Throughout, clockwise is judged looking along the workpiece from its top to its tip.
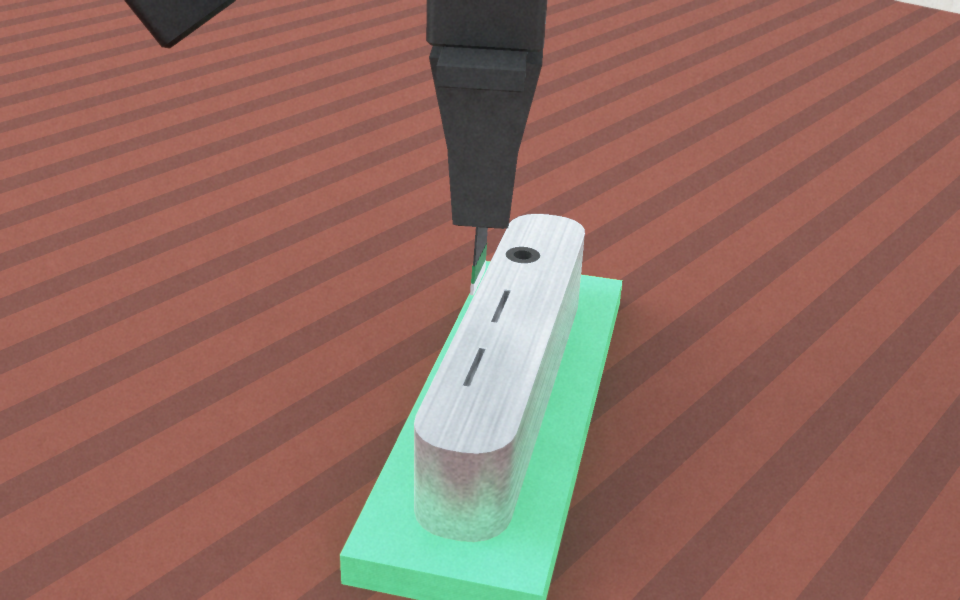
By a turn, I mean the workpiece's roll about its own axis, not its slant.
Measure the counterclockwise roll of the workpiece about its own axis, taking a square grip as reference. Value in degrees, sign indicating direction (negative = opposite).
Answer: -8
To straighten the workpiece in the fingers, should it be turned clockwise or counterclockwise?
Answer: counterclockwise
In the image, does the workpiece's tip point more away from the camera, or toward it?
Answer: away
